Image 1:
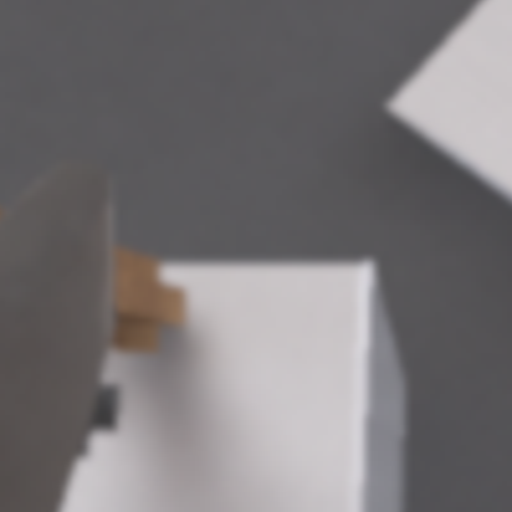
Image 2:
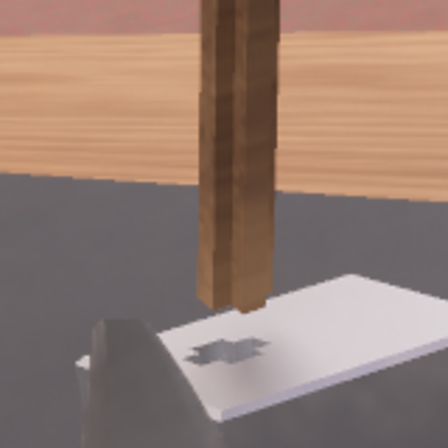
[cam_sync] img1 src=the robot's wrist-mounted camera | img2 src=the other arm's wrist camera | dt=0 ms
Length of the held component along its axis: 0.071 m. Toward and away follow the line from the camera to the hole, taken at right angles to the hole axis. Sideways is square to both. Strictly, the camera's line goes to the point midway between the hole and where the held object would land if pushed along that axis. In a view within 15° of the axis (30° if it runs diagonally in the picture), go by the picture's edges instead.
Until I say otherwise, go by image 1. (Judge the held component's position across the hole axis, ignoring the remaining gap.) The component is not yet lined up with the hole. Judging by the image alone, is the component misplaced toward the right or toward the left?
Toward the right

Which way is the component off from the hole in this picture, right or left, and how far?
Right, 11 mm

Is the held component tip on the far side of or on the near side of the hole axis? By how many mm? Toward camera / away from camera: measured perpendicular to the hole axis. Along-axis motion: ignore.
Far side, 3 mm

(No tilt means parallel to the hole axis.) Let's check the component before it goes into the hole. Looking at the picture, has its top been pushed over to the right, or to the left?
Left

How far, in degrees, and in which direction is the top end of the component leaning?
10° to the left

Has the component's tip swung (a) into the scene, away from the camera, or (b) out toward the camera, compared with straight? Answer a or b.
a

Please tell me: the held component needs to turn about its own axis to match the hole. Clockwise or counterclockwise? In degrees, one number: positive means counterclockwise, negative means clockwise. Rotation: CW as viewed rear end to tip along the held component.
0
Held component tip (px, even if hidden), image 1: (142, 307)
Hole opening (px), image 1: (68, 407)
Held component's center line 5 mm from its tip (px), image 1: (131, 304)
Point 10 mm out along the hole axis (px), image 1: (45, 372)
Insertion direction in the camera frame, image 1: [0.00, 0.39, 0.92]
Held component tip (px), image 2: (235, 297)
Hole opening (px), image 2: (226, 351)
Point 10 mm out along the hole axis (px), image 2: (213, 268)
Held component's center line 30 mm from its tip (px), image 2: (239, 70)
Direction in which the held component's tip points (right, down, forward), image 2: [0.00, 0.84, 0.54]
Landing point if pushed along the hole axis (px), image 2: (238, 322)
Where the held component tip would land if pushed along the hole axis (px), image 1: (148, 318)
